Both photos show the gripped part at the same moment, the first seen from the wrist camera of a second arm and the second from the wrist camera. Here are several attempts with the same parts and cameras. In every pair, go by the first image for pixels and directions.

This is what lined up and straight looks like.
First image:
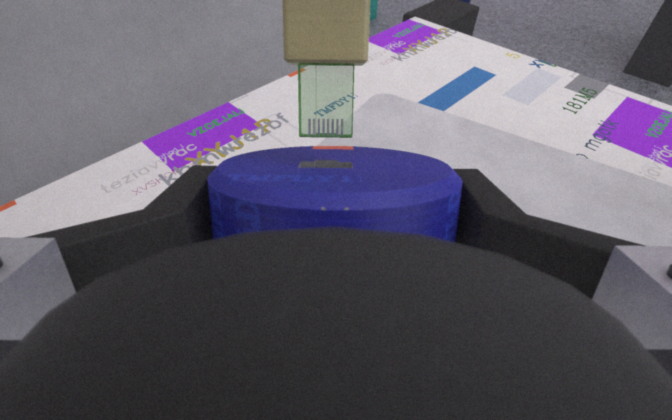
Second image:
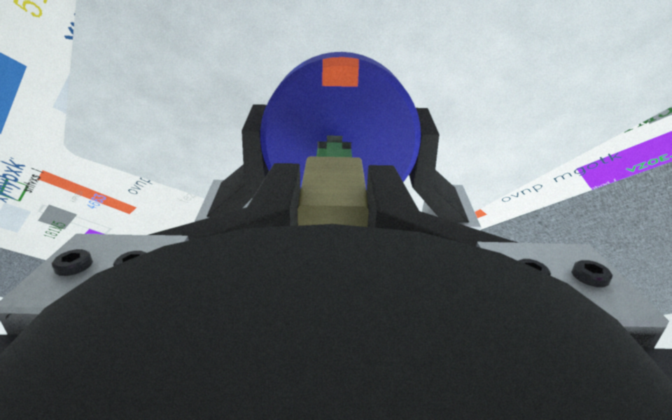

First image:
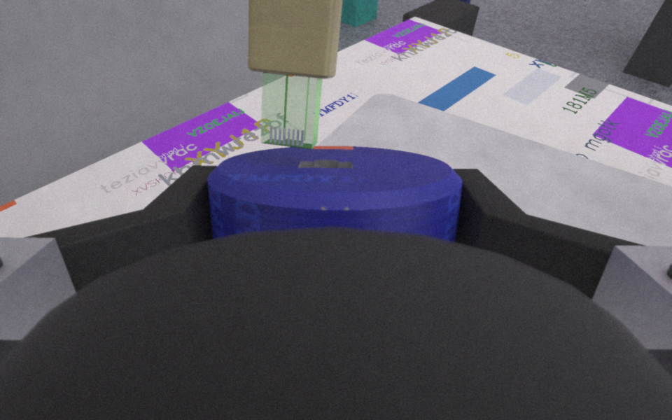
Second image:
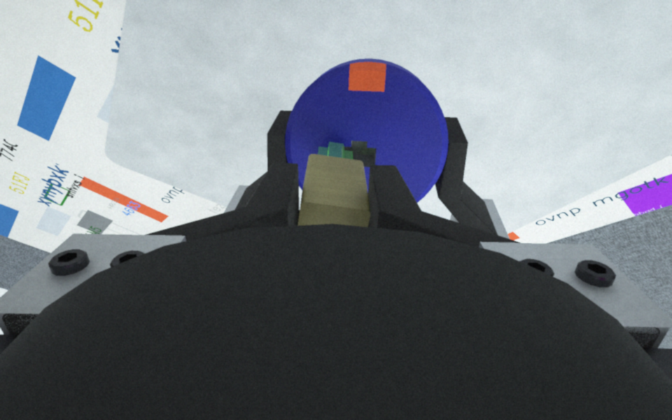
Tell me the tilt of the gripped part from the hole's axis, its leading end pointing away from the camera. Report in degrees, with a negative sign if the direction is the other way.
+3

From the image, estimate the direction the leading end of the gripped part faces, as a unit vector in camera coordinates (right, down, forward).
[-0.10, 0.93, 0.36]

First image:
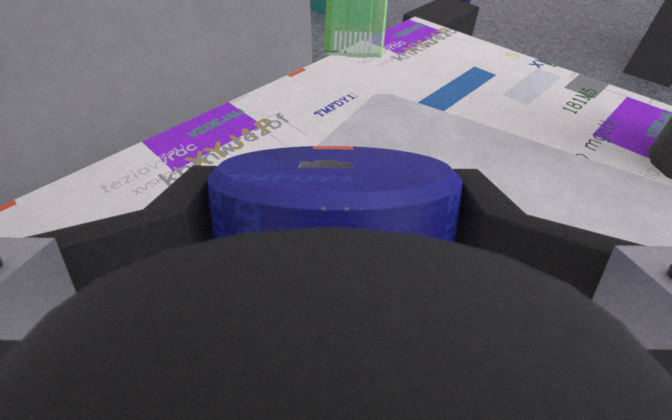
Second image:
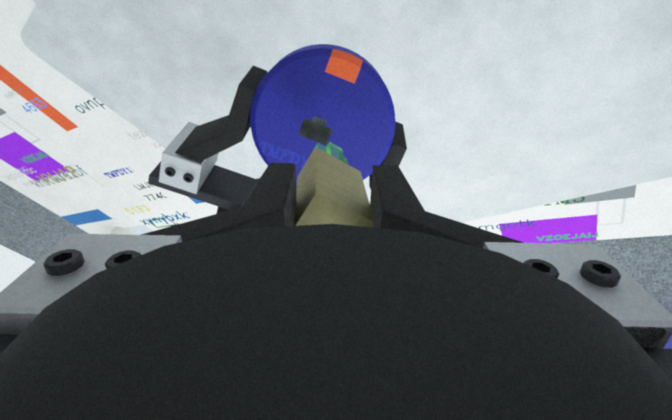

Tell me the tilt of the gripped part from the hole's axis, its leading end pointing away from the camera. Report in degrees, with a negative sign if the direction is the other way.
-1

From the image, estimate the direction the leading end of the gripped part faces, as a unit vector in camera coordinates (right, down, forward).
[-0.06, 0.96, 0.29]

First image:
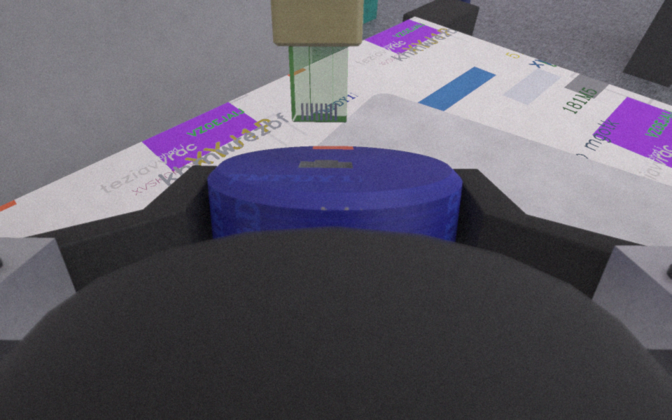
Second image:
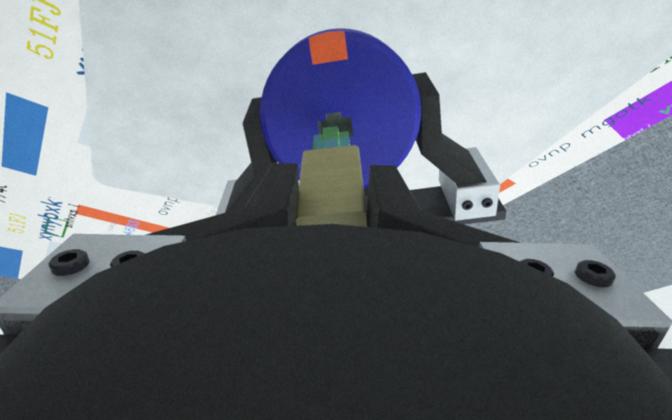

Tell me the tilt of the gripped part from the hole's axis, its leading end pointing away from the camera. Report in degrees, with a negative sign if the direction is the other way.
+9

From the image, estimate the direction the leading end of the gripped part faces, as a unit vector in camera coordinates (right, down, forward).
[0.00, 0.89, 0.46]

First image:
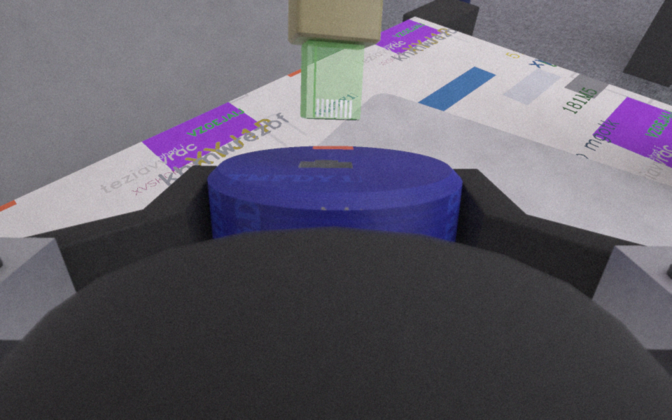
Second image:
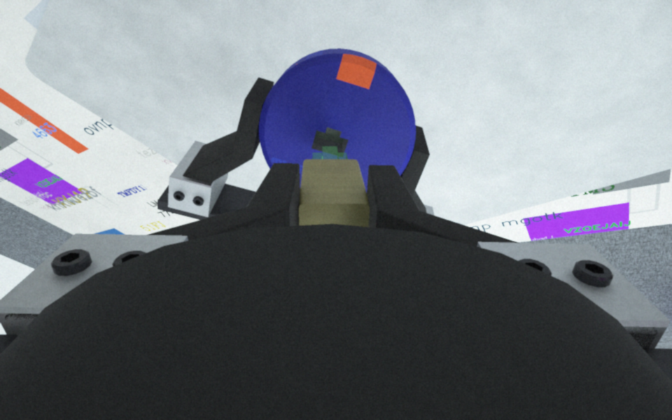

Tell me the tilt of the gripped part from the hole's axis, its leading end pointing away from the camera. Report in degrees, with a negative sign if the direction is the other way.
-3

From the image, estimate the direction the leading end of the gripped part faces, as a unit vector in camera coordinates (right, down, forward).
[-0.04, 0.96, 0.27]

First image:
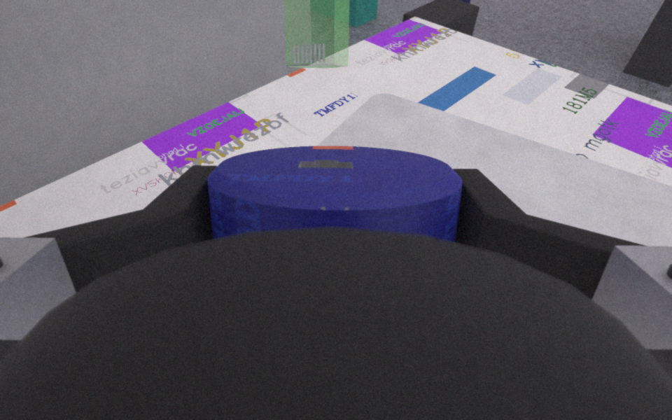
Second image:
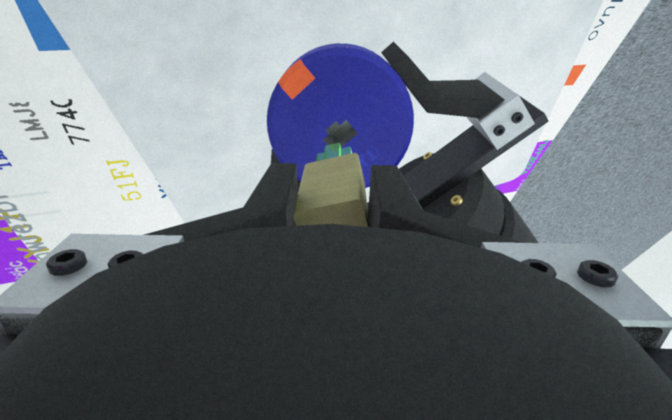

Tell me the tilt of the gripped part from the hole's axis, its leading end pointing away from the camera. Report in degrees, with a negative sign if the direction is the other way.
-1

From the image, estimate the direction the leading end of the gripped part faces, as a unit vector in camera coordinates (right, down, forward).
[-0.01, 0.96, 0.29]
